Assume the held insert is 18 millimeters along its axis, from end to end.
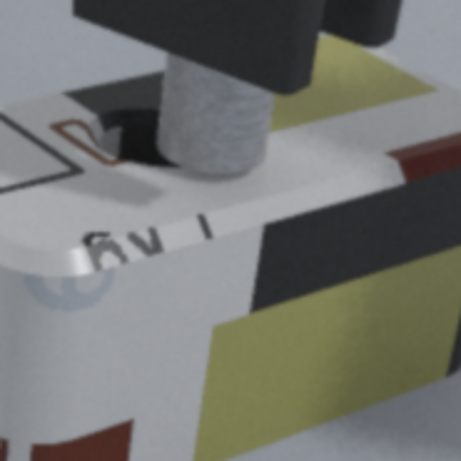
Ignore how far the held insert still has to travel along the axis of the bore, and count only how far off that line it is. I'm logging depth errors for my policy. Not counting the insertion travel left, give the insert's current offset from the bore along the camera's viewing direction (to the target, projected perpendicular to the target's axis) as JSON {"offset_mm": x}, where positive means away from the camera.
{"offset_mm": -3.4}

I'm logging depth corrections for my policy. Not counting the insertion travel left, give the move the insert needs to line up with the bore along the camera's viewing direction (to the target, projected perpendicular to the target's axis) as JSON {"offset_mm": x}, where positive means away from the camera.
{"offset_mm": 3.4}

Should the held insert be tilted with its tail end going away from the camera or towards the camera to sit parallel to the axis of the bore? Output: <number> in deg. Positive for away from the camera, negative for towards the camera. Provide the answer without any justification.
1

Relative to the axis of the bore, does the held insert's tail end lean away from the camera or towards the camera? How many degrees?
1° towards

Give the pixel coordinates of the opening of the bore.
(153, 137)

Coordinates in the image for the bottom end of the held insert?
(211, 148)

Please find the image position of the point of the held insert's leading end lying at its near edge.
(209, 172)

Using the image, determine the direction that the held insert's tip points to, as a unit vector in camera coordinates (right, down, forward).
[-0.11, 0.82, 0.56]

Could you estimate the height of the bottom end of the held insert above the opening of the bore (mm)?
1.3

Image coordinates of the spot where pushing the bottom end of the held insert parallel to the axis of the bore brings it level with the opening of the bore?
(210, 160)
